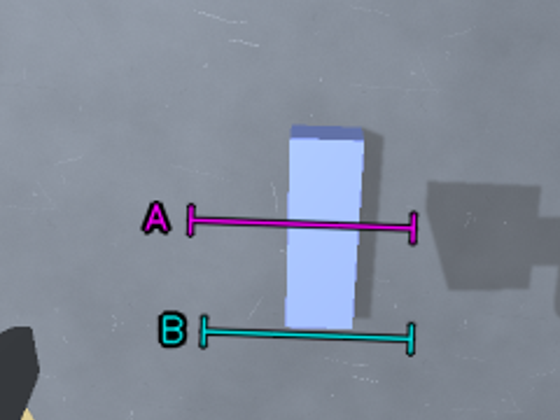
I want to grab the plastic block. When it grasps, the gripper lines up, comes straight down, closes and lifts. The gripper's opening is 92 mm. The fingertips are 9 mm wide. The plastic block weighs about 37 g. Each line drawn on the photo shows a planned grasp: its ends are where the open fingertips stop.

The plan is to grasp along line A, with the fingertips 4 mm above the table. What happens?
It's held firmly, and lifts cleanly.
